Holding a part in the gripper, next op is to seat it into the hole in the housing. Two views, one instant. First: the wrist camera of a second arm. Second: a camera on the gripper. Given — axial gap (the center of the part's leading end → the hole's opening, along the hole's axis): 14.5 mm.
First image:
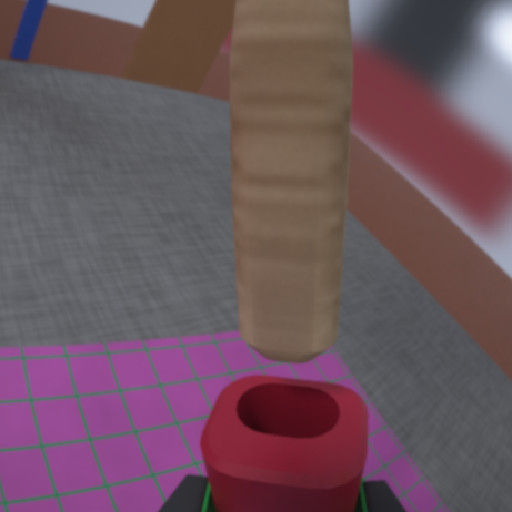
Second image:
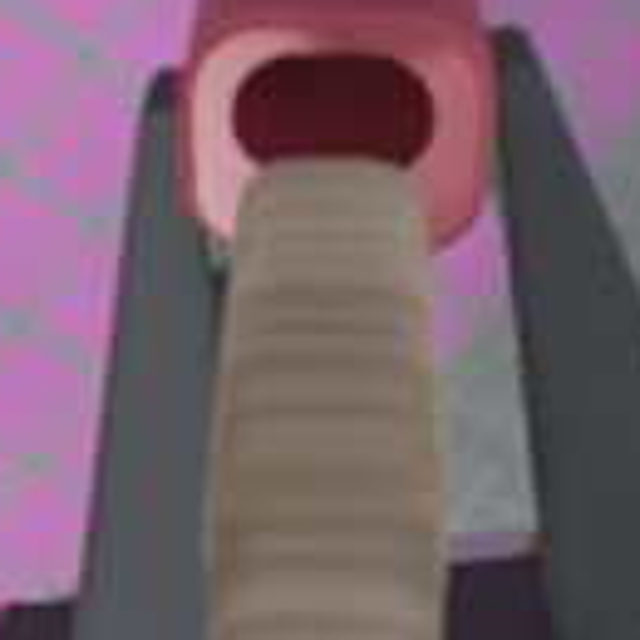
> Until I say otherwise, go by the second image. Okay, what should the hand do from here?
It's lined up and straight, so push it straight in.
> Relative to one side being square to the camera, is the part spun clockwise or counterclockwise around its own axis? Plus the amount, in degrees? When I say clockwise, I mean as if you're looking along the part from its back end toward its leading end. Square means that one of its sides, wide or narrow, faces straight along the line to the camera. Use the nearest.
0°
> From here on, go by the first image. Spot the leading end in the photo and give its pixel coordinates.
(288, 350)
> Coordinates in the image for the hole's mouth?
(287, 409)
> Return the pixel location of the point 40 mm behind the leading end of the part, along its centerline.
(290, 99)
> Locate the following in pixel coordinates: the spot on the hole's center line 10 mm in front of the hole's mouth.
(287, 370)
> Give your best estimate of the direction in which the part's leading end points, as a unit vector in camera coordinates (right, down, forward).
[-0.02, 0.93, 0.37]
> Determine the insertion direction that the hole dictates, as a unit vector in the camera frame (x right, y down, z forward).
[-0.02, 0.93, 0.37]
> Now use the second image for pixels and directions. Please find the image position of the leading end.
(331, 190)
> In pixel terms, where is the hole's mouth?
(332, 118)
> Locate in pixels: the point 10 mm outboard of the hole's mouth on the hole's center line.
(332, 166)
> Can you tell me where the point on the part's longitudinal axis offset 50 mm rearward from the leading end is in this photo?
(325, 561)
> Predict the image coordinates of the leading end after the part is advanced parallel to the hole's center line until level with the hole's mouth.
(332, 118)
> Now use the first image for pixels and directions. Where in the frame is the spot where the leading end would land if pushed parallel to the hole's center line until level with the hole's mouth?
(287, 409)
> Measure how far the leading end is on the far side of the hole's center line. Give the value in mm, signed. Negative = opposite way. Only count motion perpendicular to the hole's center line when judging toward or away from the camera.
0.0
